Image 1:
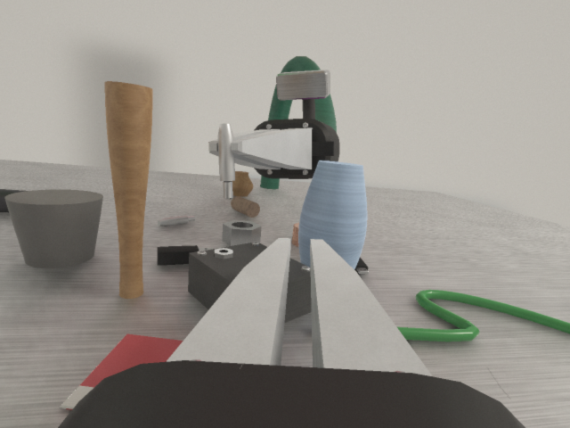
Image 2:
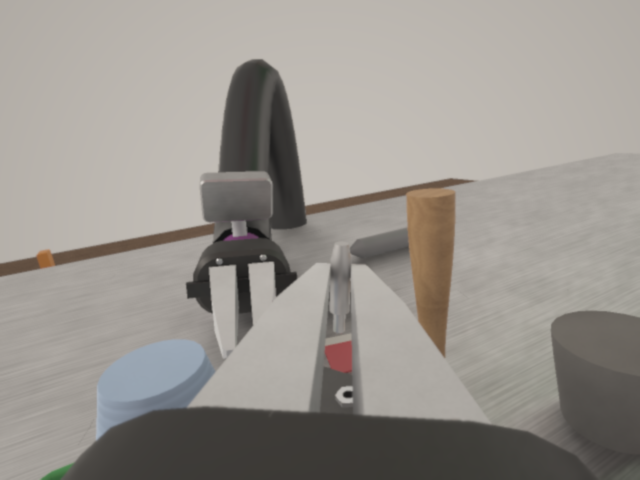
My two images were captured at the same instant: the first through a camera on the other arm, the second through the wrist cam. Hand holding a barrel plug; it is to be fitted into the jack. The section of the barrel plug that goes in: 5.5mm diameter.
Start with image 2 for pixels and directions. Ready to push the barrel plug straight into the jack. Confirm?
Not yet. Tilt the barrel plug's upper end 6 deg left, pivoting on its leading end. Move the barrel plug 2 mm right and 2 mm toward the camera. Then push it straight in.
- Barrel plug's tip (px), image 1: (228, 199)
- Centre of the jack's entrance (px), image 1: (223, 251)
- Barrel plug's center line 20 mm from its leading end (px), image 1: (226, 164)
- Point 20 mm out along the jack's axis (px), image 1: (225, 220)
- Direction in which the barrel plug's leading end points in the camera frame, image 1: [0.01, 0.98, 0.18]
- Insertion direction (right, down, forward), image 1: [-0.10, 0.97, 0.22]
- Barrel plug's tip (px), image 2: (338, 331)
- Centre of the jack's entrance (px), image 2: (348, 394)
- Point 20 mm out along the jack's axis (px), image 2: (345, 358)
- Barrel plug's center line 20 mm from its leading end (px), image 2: (340, 292)
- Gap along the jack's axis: 34 mm
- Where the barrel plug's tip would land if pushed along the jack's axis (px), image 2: (344, 392)
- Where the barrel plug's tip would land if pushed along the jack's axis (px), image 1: (225, 252)
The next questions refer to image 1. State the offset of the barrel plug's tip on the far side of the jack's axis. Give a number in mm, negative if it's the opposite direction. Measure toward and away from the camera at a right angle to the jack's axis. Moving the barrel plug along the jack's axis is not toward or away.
-2
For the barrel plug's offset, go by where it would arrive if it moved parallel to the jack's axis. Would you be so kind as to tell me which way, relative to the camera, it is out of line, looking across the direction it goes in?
Toward the camera
